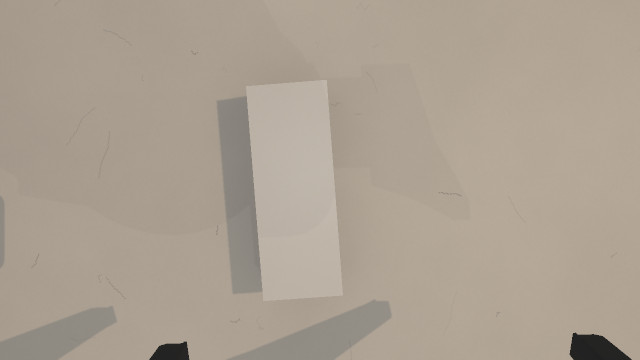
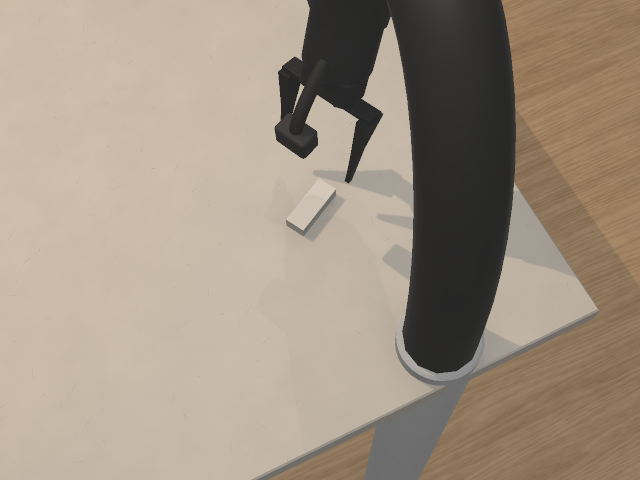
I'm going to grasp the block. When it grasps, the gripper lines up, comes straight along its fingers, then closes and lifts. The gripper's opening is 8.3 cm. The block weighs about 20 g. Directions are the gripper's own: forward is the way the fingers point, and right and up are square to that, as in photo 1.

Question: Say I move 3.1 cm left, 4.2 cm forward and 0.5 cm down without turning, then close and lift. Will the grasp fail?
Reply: No
